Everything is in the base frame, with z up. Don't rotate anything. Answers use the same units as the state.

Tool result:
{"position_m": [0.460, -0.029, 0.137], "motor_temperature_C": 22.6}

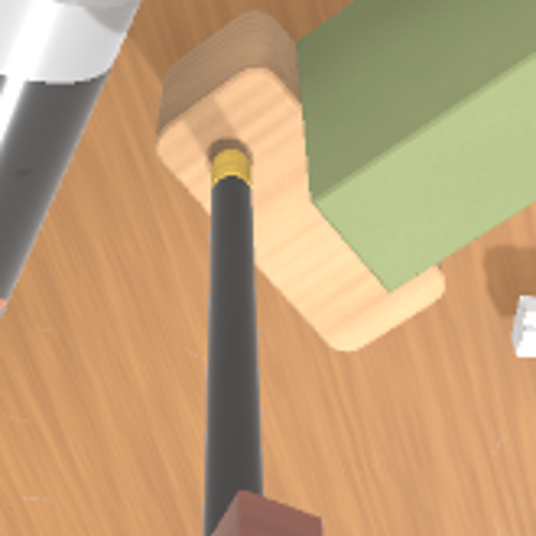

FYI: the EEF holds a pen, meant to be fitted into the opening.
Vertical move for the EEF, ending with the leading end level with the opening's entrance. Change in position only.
[0.000, 0.000, -0.001]

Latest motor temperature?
22.6 C
